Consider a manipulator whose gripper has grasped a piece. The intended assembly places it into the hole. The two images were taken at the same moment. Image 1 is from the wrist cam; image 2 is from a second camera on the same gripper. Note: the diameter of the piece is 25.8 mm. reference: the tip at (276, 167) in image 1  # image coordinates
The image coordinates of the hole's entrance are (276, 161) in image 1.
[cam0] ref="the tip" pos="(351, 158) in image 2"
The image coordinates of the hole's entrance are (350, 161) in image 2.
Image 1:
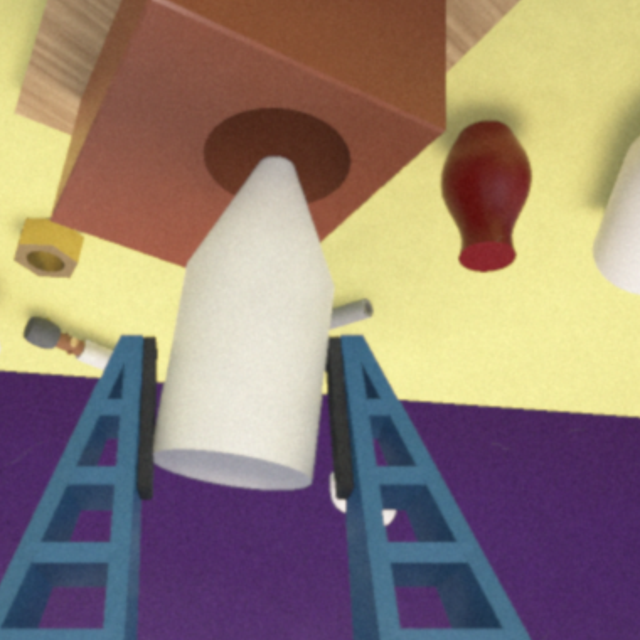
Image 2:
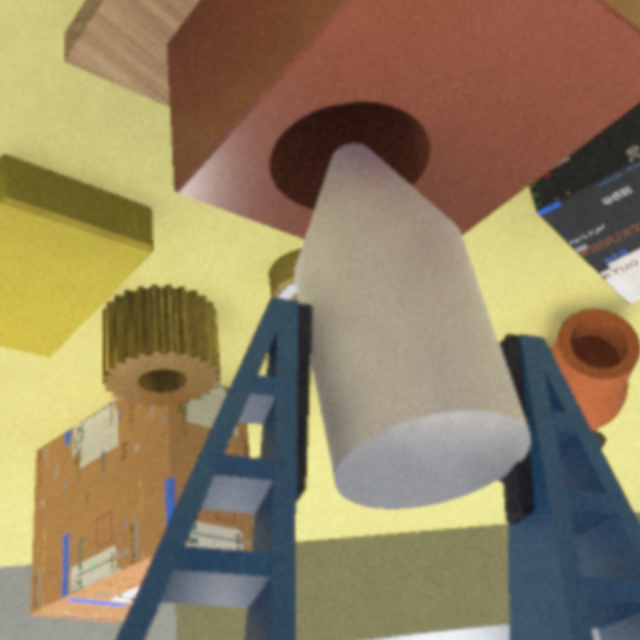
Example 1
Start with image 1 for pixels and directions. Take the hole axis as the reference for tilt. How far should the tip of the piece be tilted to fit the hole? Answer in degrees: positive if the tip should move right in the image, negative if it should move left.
-2°
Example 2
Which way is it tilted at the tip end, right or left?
right
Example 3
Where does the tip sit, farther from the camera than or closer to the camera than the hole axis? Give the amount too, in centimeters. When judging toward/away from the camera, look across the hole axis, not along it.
farther, 0.11 cm
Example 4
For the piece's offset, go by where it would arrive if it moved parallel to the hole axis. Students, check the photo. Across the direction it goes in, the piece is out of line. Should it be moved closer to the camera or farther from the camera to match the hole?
Closer
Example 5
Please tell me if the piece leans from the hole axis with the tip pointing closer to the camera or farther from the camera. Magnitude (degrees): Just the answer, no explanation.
closer, 6°
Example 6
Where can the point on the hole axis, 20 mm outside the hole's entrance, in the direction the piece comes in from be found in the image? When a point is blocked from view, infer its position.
(265, 254)
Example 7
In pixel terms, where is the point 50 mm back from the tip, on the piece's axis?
(236, 430)
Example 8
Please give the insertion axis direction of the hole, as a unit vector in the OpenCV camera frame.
[0.13, -0.90, 0.41]
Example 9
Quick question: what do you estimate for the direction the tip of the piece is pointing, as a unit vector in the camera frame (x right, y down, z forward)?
[0.16, -0.94, 0.31]
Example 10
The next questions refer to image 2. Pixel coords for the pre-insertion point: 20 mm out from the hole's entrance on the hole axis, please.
(367, 260)
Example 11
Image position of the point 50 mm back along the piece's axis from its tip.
(421, 420)
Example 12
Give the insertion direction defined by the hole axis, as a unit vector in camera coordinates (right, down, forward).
[-0.14, -0.87, 0.47]
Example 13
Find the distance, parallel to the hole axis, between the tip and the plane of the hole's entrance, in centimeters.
0.04 cm
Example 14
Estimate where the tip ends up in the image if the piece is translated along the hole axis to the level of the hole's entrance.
(351, 156)
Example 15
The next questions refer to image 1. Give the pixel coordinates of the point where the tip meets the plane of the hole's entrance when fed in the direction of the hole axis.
(276, 165)
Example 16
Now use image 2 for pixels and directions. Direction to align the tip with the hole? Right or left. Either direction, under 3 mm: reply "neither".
neither
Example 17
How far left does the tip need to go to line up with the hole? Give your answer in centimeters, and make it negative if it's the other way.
0.02
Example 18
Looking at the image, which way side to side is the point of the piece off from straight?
Left
